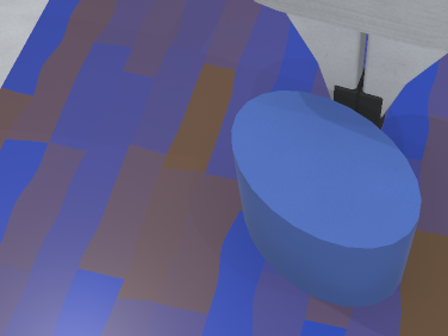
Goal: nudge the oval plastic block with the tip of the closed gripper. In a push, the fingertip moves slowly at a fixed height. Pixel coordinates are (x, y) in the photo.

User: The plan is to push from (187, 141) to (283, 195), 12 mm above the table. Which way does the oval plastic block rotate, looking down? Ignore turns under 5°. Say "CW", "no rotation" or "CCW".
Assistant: no rotation
